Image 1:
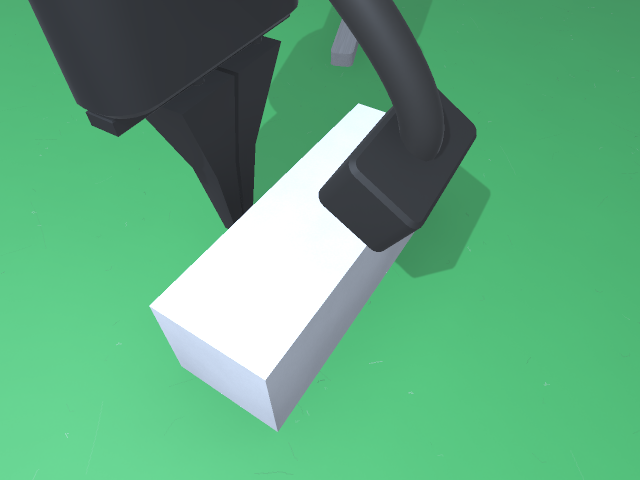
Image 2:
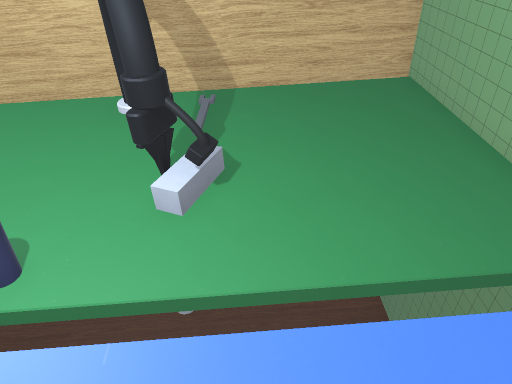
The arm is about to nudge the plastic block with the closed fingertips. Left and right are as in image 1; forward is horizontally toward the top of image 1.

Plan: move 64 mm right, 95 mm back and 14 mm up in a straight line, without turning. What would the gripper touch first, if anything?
The plastic block
